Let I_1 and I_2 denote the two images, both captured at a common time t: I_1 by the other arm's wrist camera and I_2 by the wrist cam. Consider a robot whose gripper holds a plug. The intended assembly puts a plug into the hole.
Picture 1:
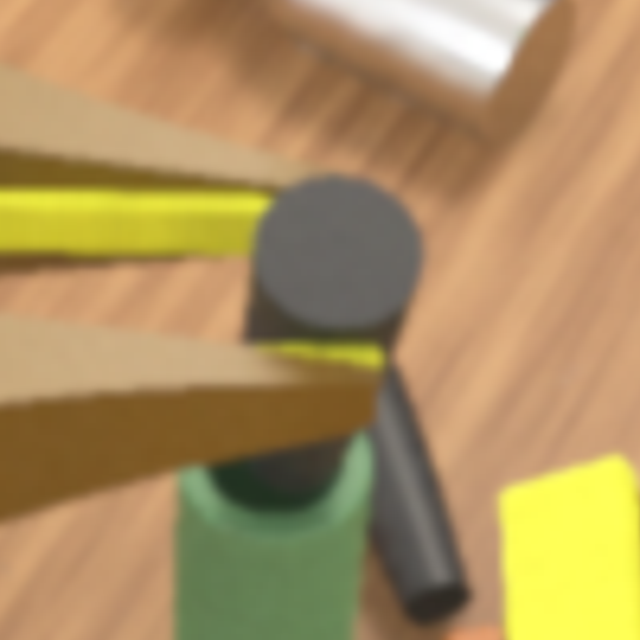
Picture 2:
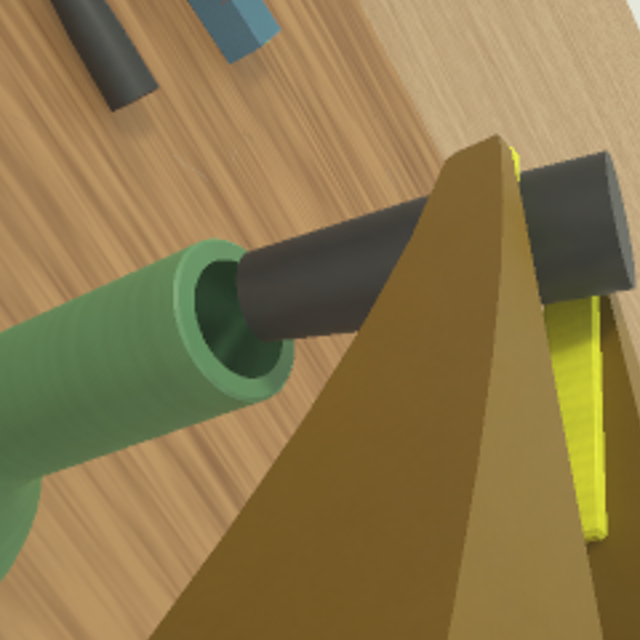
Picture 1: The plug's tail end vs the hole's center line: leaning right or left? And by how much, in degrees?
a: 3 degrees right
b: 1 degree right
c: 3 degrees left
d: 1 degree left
a
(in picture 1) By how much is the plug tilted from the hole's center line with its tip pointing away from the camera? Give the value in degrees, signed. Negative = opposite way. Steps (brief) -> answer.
If it were straight, the plug would be seen about 38° from end-on
It's seen about 24° from end-on
Its tail end leans 38 - 24 = 14° closer to the camera, so its tip points farther from the camera
=> 14
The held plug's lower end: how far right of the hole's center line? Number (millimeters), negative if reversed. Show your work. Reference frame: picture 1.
Tip at (294, 442), hole at (273, 459)
Gap along the axis ≈ 2.5 mm
Pushed straight in, it lands at (293, 458)
Its miss has a component of 20.4 px right
Scale that way ≈ 10.53 px/mm
Offset = 20.4 / 10.53 = 1.9 mm
=> 1.9
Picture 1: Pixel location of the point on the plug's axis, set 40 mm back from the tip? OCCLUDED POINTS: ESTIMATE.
(338, 250)
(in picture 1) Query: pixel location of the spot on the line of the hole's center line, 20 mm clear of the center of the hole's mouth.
(281, 322)
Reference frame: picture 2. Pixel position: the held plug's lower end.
(259, 296)
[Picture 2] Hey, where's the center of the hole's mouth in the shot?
(240, 318)
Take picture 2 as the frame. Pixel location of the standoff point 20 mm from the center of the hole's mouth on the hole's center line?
(387, 260)
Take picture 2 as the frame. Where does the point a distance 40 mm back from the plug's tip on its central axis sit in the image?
(620, 220)
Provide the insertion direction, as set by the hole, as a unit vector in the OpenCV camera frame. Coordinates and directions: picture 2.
[-0.84, 0.29, 0.46]
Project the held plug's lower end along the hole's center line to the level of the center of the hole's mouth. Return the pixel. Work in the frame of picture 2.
(242, 303)
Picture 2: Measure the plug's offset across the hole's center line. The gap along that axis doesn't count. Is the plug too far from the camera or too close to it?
Too far from the camera, by 1.3 mm.
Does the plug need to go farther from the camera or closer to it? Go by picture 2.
Closer to the camera, by 1.3 mm.
